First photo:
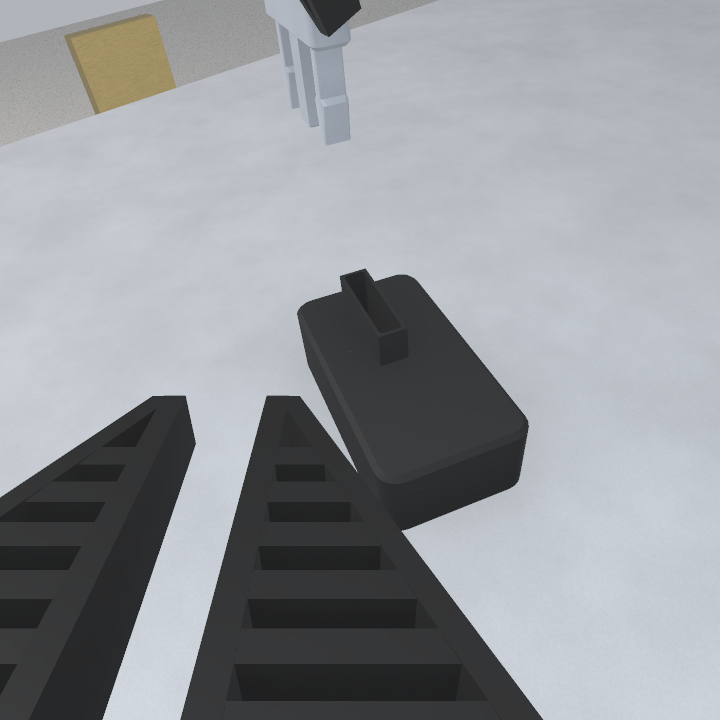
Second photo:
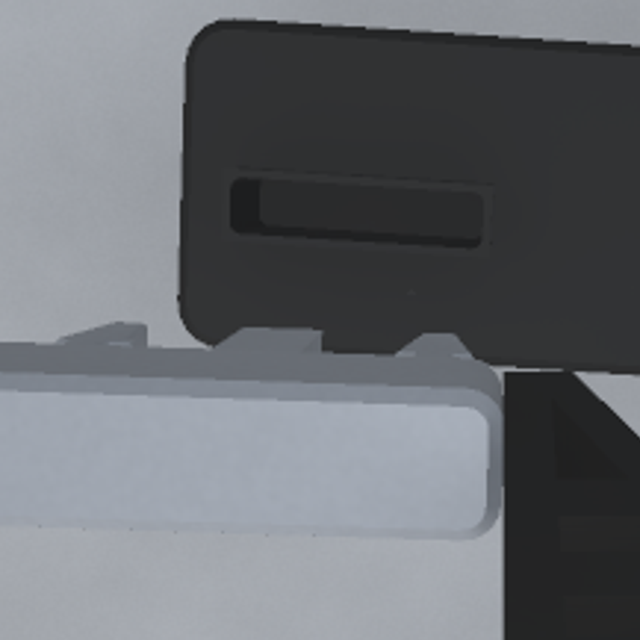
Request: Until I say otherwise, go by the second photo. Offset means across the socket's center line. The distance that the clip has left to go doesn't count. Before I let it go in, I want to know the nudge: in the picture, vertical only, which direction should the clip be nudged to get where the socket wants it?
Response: Up
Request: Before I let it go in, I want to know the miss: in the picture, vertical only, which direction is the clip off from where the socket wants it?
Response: Down
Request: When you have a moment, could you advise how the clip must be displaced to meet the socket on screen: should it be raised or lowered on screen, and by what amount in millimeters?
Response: Raised, 11 mm
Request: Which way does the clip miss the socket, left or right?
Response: right
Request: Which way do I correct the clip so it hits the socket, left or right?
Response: left
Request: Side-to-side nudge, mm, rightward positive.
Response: -1 mm
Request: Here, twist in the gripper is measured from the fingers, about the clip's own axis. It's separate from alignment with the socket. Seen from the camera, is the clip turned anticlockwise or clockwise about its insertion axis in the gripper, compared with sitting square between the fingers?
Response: Clockwise
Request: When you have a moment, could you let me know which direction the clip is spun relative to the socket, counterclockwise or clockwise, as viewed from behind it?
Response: Counterclockwise
